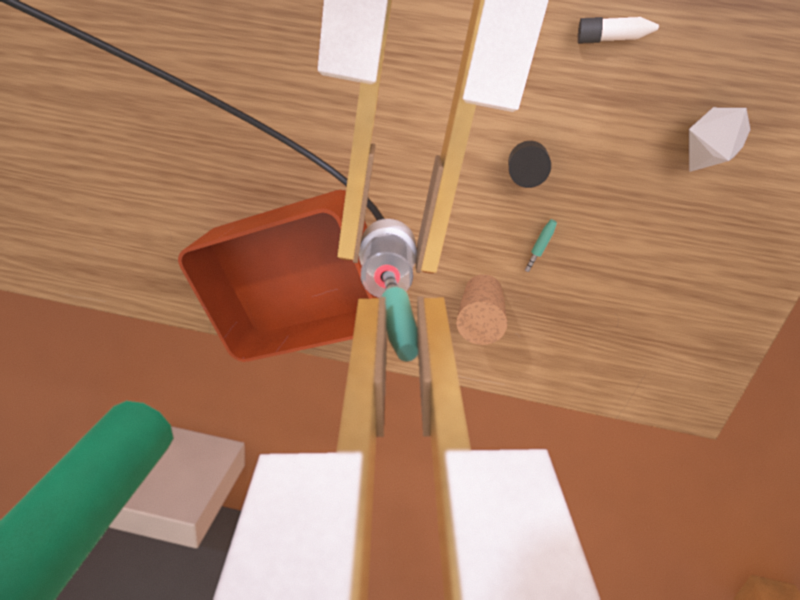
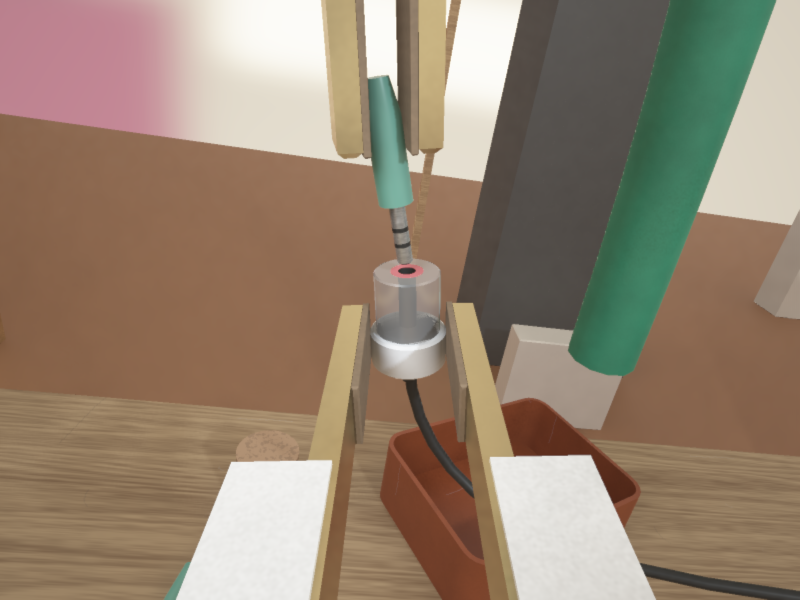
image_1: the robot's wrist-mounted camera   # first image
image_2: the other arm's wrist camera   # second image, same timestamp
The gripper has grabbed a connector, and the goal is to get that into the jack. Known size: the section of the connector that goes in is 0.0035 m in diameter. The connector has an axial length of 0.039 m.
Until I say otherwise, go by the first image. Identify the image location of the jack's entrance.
(387, 276)
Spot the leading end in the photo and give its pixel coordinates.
(388, 275)
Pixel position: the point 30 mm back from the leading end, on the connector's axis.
(402, 332)
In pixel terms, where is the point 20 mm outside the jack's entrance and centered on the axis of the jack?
(385, 311)
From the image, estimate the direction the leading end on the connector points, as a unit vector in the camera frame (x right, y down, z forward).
[-0.14, -0.48, 0.86]
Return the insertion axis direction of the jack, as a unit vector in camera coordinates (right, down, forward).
[-0.01, -0.48, 0.88]
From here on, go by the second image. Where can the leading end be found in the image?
(405, 262)
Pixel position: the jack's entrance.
(406, 270)
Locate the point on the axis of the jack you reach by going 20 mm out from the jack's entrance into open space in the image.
(405, 184)
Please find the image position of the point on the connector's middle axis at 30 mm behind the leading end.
(383, 124)
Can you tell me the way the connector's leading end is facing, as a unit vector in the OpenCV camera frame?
[0.14, 0.87, 0.47]
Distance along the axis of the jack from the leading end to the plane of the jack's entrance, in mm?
2.9 mm
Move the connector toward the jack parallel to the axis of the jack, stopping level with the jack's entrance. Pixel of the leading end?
(405, 274)
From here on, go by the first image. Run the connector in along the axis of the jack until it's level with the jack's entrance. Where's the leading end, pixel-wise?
(389, 271)
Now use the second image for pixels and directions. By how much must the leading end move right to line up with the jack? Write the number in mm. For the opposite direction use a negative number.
0.3
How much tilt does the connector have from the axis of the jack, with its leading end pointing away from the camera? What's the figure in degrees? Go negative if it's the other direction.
1
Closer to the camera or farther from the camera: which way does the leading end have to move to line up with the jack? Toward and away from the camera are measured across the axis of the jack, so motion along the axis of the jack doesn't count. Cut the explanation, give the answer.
Farther
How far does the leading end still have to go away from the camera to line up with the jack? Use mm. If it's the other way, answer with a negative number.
1.9
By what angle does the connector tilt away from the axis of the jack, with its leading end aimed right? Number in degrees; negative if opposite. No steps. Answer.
7
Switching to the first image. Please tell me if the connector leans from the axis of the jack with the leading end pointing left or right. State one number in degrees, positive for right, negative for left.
-7
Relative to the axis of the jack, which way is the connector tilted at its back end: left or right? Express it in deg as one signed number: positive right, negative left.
7
